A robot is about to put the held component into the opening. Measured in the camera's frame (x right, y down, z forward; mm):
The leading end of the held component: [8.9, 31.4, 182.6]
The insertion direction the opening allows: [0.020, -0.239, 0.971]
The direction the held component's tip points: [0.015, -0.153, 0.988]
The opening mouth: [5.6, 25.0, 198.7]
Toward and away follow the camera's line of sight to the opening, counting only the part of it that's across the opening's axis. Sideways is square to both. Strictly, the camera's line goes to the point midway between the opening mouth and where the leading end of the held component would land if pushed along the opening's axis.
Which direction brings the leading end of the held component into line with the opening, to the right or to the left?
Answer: left
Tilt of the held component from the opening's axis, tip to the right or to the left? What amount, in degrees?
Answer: 0.6° left
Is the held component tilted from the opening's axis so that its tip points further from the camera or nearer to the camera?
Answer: further
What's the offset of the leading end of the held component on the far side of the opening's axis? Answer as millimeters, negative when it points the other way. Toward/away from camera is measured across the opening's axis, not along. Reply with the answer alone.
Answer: 2.5
